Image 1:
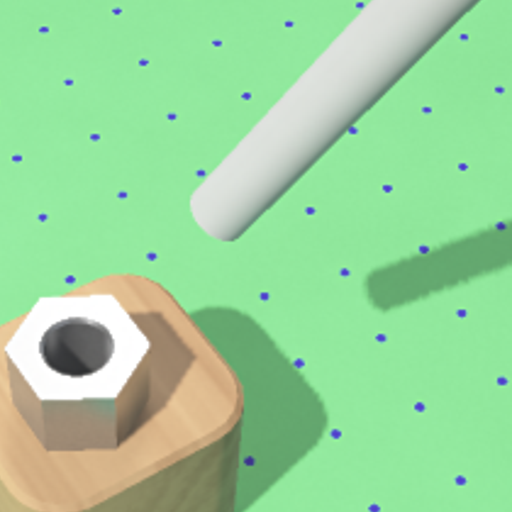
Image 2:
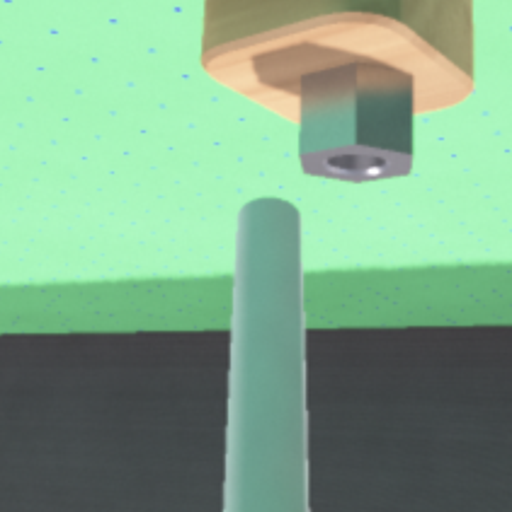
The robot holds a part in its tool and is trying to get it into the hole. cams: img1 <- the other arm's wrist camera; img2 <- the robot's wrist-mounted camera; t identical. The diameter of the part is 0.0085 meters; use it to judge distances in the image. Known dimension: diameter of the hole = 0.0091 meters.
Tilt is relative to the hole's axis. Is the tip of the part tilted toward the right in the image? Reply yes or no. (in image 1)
no

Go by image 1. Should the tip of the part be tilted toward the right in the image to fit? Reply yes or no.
yes

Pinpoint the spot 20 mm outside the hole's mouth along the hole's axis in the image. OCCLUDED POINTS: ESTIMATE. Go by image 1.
(70, 250)

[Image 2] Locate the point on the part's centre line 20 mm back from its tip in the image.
(267, 344)

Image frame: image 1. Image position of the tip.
(218, 213)

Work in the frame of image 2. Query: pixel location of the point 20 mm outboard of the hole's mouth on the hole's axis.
(353, 294)

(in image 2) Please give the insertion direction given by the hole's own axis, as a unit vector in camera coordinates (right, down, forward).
[0.04, -0.97, 0.26]

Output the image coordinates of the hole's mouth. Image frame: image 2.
(356, 165)

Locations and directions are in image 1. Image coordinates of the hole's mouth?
(77, 346)

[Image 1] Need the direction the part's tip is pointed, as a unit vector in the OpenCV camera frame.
[-0.49, 0.39, 0.78]

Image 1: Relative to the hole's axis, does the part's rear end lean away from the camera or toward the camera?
toward

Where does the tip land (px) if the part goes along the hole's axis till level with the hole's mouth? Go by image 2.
(273, 120)

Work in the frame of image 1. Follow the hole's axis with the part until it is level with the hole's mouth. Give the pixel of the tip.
(214, 280)

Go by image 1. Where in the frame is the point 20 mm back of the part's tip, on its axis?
(304, 124)

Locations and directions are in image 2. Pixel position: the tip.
(269, 219)

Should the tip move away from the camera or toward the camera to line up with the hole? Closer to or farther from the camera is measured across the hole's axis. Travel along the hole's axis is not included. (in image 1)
toward

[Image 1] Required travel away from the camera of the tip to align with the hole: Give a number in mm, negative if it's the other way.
-11
